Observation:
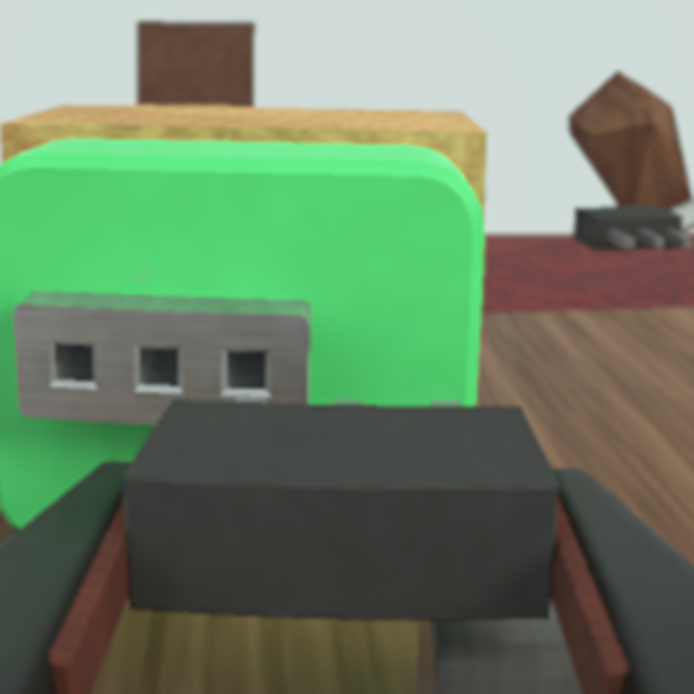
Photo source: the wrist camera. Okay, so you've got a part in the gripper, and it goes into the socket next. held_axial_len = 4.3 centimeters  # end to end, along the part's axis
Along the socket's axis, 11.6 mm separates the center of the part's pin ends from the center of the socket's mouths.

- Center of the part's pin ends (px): [348, 412]
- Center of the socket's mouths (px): [158, 369]
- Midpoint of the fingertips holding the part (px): [342, 490]
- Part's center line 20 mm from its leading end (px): [344, 466]
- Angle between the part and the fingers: 4.1°
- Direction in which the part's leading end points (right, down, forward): [0.02, -0.05, 1.00]
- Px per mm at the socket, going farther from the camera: 6.9
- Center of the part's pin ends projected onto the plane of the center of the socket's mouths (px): [348, 382]
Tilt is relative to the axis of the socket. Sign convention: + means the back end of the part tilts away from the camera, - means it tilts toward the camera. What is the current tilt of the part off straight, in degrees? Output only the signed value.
-3.7
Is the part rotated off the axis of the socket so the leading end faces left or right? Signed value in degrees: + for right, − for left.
1.8
